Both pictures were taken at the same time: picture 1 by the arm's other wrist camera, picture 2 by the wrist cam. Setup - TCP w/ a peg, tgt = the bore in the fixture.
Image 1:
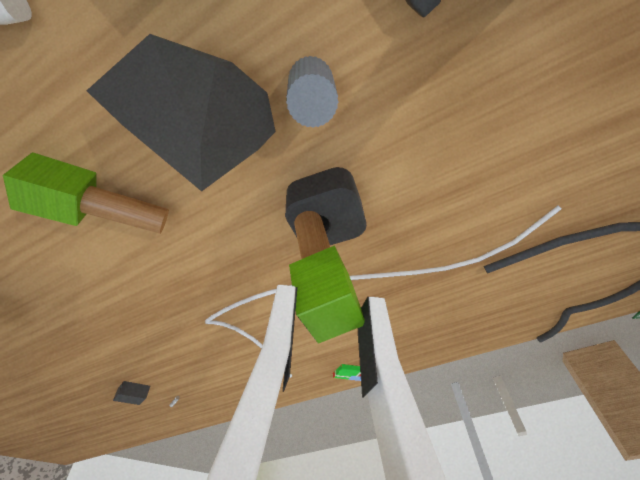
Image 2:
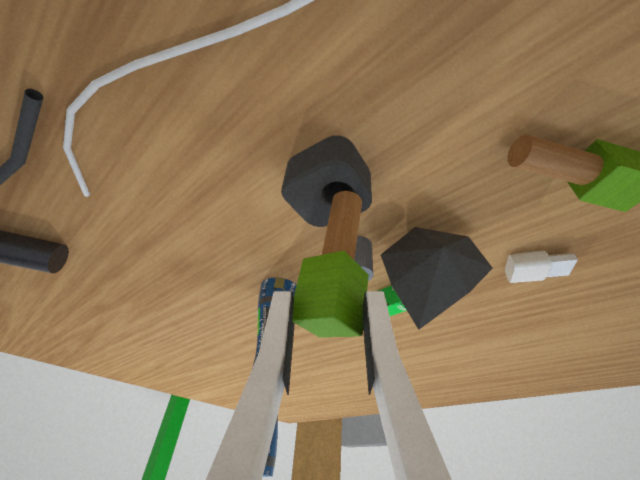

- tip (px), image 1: (308, 222)
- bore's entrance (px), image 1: (315, 226)
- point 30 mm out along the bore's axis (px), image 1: (318, 266)
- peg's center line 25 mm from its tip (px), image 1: (315, 251)
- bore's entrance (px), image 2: (337, 194)
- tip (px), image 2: (347, 201)
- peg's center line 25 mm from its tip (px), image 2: (340, 241)
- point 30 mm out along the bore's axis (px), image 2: (335, 239)
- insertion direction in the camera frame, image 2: [0.05, -0.77, 0.64]
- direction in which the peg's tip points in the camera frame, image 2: [0.16, -0.83, 0.54]
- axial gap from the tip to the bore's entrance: 1.4 mm
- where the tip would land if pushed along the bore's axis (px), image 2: (347, 199)
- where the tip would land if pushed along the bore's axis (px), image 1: (308, 220)
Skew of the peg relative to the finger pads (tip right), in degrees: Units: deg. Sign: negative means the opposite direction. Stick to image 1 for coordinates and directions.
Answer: -9
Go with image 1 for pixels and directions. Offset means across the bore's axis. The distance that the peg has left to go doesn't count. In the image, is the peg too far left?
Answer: Yes
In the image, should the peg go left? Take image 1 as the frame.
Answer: No
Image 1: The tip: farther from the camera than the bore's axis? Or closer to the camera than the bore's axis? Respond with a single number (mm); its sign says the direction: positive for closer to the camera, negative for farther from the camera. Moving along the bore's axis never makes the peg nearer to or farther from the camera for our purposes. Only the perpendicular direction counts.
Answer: +4.0
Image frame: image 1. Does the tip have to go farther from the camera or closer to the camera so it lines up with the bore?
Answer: farther
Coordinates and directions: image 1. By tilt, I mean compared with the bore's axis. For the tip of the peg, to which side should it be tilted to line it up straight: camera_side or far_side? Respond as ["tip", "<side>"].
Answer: ["tip", "camera_side"]
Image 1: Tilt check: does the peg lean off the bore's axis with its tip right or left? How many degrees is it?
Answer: 8° left
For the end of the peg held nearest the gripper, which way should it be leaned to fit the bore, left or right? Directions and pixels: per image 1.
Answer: left
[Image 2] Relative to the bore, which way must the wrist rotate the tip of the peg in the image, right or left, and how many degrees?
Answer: Left, 6 degrees
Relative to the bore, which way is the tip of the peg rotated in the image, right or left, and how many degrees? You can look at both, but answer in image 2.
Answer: Right, 6 degrees
